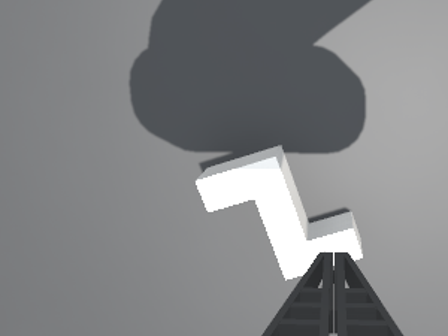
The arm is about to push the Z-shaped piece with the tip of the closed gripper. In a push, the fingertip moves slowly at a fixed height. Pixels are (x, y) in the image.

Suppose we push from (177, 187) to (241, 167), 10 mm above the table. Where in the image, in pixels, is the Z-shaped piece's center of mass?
(283, 211)

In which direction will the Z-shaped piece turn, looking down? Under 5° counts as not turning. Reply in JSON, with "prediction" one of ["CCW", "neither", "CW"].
{"prediction": "CW"}
